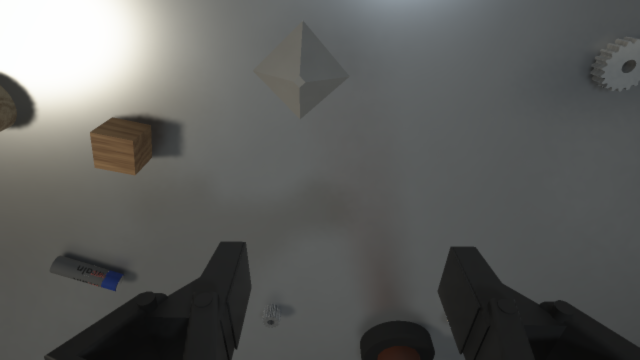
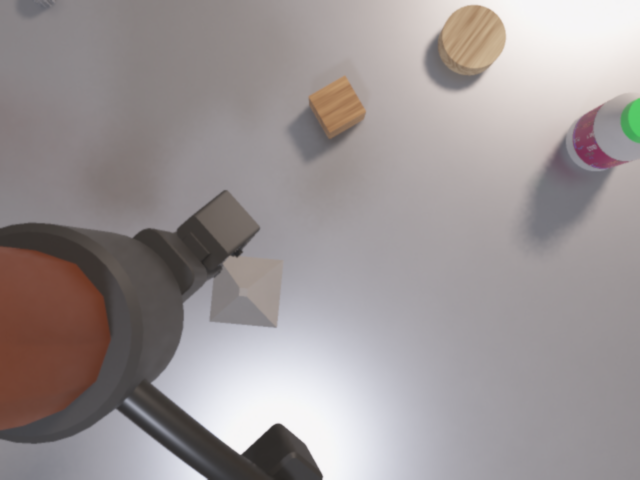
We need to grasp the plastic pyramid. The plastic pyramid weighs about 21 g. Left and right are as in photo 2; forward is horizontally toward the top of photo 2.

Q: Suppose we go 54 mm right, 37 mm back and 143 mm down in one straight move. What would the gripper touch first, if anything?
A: Nothing
